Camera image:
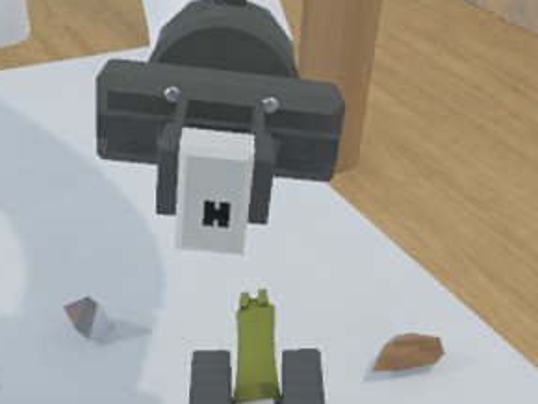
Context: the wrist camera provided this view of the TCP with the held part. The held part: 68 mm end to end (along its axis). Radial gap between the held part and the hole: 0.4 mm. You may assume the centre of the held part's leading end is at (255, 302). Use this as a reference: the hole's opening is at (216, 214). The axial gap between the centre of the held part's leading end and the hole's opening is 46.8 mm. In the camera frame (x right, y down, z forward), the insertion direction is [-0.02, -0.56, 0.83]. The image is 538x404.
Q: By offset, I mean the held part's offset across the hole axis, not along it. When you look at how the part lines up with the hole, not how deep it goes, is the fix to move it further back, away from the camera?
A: No

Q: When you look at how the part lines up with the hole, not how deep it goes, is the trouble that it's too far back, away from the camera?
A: Yes

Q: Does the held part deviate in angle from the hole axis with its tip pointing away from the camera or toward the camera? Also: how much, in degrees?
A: away, 6 degrees

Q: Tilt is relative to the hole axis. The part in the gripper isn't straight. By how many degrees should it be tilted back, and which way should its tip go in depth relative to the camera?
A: 6°, tip toward the camera

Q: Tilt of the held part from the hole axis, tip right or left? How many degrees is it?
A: right, 1 degree

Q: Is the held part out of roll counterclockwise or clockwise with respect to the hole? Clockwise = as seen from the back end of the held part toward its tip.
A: counterclockwise

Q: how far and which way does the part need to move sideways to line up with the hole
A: 10.4 mm left
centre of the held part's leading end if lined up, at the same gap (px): (211, 290)
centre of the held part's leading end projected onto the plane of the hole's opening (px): (253, 224)
